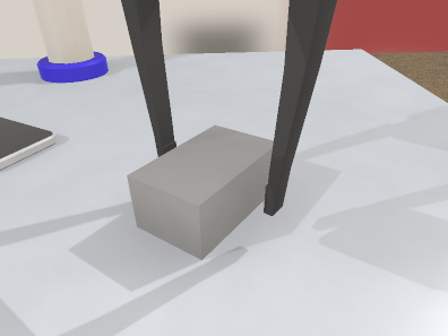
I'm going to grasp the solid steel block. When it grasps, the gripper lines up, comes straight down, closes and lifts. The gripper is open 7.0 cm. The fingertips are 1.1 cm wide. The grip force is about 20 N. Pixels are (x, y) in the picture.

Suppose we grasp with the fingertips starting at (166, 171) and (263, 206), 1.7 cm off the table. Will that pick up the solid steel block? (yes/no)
yes
